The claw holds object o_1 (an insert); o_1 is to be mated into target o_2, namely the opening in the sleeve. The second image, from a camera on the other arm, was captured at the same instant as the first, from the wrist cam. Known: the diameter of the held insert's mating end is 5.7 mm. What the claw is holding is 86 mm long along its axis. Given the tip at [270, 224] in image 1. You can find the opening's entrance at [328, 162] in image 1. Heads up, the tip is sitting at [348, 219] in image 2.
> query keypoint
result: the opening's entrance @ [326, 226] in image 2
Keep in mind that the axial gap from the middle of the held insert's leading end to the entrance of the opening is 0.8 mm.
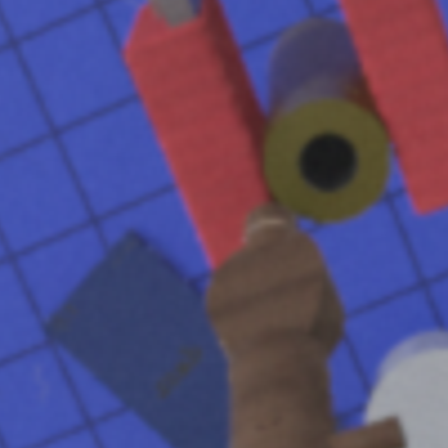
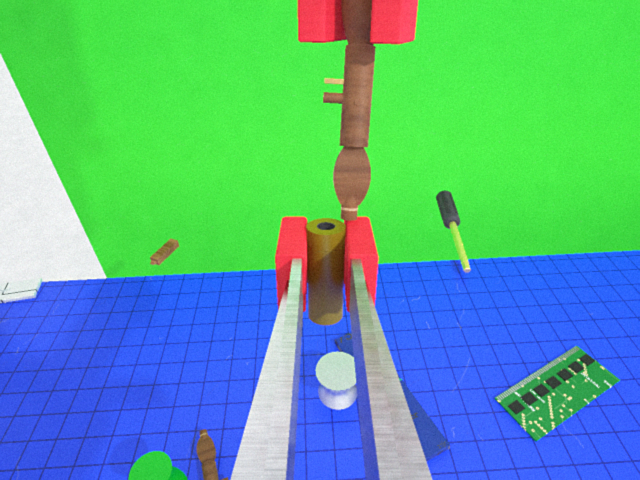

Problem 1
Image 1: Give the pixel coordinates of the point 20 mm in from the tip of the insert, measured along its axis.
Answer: [277, 338]
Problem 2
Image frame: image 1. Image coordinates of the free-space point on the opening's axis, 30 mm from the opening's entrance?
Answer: [335, 260]
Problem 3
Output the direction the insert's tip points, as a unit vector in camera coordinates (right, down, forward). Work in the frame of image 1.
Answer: [-0.05, -0.69, 0.72]
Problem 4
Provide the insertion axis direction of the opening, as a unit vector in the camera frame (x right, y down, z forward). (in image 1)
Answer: [-0.01, -0.48, 0.87]
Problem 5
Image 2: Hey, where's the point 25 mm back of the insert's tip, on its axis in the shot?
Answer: [353, 145]
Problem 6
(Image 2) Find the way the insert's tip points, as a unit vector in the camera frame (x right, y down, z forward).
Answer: [-0.05, 0.97, 0.22]
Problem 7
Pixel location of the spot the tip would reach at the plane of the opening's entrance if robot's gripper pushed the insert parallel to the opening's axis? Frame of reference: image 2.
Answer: [348, 221]
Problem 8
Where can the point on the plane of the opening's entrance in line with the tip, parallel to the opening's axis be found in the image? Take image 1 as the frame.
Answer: [270, 222]
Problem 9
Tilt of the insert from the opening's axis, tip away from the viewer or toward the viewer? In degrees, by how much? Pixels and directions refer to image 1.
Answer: 15 degrees toward
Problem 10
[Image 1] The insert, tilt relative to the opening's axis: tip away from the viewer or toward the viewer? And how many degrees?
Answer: 15 degrees toward
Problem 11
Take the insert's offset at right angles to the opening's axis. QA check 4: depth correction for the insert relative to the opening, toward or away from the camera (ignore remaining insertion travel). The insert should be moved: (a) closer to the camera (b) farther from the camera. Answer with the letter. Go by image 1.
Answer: a
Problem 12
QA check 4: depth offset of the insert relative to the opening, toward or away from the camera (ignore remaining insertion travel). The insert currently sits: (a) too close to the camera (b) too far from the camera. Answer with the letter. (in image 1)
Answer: b
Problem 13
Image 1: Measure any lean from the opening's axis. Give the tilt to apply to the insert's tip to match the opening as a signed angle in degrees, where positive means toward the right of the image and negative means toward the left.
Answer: +2°
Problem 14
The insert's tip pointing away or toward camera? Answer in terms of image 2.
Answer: toward
